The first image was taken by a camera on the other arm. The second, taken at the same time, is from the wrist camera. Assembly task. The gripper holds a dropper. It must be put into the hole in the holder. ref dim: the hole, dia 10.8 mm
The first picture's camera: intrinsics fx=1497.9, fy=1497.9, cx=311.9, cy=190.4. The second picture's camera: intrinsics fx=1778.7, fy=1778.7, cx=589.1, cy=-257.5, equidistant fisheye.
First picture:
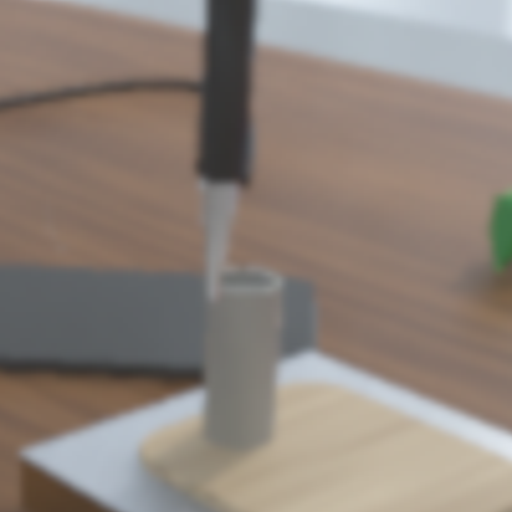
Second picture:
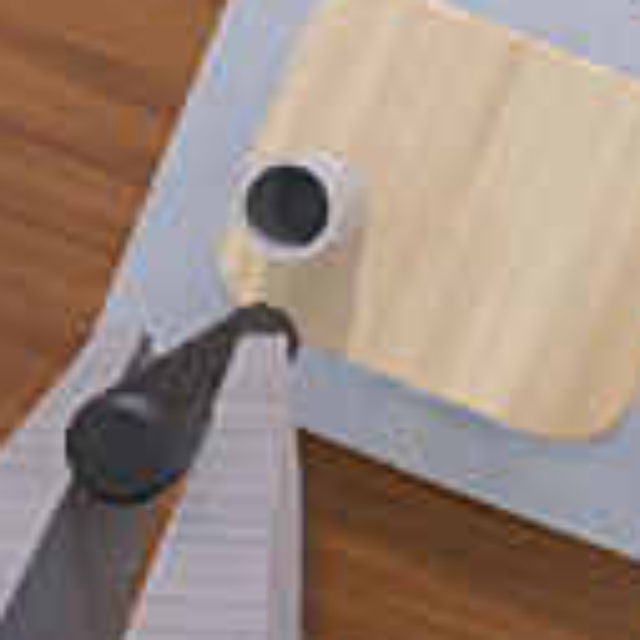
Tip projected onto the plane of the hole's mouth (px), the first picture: [212, 303]
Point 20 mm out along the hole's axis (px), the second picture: [258, 214]
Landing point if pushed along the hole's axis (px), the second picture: [288, 319]
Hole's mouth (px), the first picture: [245, 280]
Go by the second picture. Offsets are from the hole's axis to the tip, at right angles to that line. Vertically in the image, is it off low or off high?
Low
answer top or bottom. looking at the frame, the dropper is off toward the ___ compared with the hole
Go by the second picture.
bottom
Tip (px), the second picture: [286, 320]
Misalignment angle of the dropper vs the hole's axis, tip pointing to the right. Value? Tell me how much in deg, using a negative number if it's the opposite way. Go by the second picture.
-2
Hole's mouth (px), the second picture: [286, 207]
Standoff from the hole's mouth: 1.2 mm
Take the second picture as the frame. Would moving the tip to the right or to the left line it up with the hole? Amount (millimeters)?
Left, 0.2 mm
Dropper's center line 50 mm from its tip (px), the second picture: [218, 374]
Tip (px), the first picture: [212, 297]
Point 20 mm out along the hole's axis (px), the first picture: [250, 173]
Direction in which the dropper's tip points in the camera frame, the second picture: [-0.04, 0.21, 0.98]
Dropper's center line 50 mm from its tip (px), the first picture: [231, 9]
